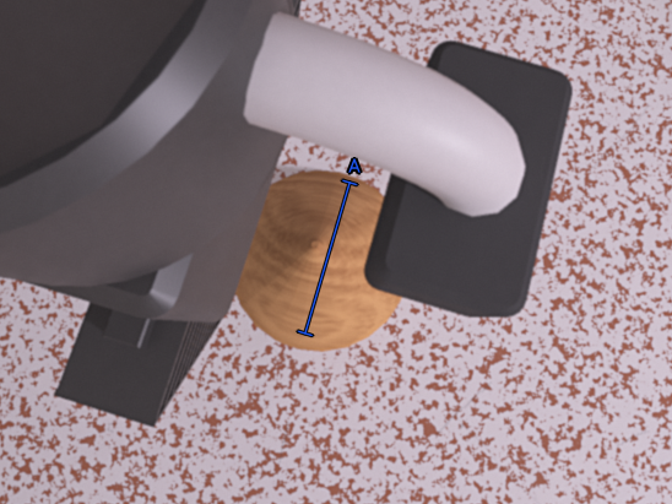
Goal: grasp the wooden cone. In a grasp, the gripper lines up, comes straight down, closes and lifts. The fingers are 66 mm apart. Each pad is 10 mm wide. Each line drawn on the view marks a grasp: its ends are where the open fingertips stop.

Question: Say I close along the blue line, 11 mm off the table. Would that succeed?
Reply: No
